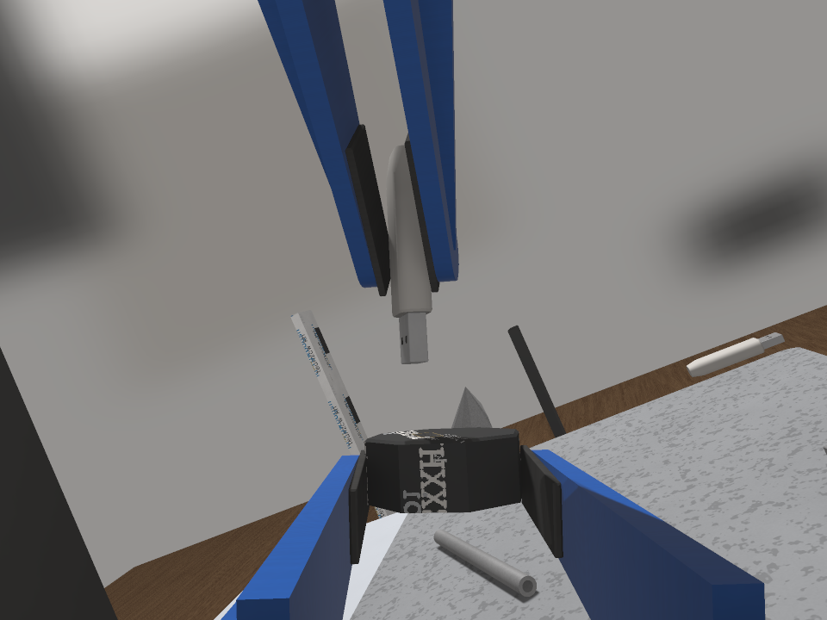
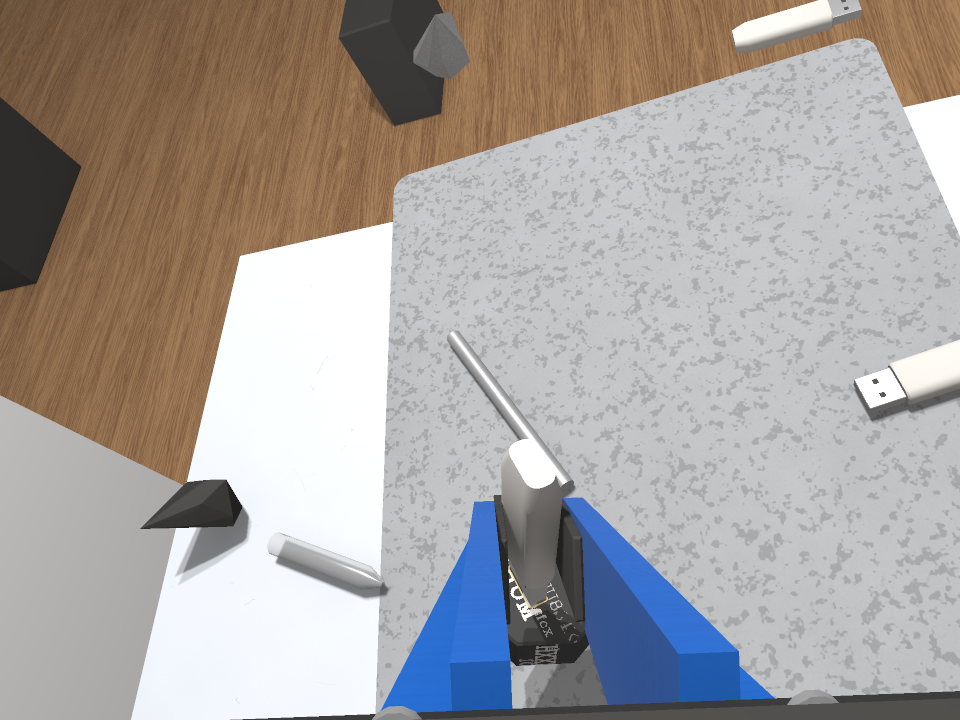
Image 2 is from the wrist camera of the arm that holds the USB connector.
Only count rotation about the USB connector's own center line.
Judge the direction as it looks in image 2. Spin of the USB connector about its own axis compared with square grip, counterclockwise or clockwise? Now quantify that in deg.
23° counterclockwise
